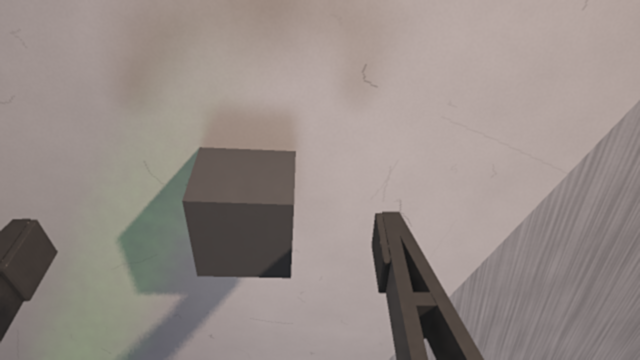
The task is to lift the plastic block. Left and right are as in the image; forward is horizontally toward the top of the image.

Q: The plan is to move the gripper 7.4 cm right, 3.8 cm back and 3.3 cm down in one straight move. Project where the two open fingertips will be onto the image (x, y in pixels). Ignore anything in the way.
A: [318, 233] and [541, 229]

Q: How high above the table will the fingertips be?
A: 0.6 cm

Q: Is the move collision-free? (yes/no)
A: no

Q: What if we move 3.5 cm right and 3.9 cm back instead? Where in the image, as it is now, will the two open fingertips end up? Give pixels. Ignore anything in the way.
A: [202, 310] and [465, 304]

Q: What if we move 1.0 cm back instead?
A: [63, 258] and [370, 251]
